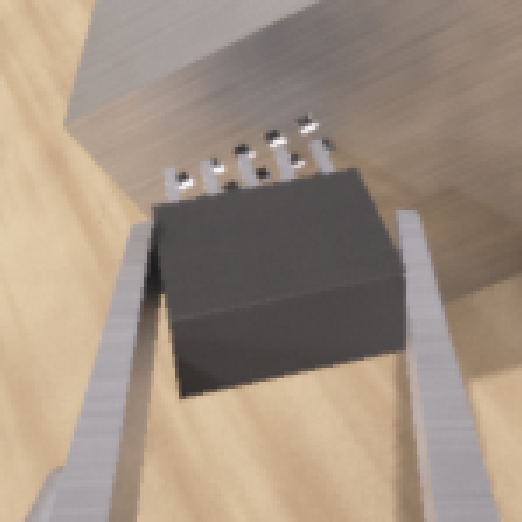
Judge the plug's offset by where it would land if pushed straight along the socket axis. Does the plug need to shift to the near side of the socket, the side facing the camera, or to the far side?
far
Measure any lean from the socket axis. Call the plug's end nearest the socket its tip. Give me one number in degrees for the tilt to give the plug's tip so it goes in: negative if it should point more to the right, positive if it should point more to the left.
-11°
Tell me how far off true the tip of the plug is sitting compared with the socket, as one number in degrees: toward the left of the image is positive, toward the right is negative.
11°
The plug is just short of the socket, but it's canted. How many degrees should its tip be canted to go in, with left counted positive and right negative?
-11°
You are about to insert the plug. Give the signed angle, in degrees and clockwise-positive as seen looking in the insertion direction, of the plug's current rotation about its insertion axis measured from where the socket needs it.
+28°
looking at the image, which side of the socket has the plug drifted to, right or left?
left
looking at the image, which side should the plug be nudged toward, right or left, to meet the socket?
right
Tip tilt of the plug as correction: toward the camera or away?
As correction, the tip should be tilted 11° toward the camera.
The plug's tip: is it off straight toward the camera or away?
Away, by 11°.
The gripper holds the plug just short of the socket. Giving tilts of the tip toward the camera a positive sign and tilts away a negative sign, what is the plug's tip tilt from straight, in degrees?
-11°
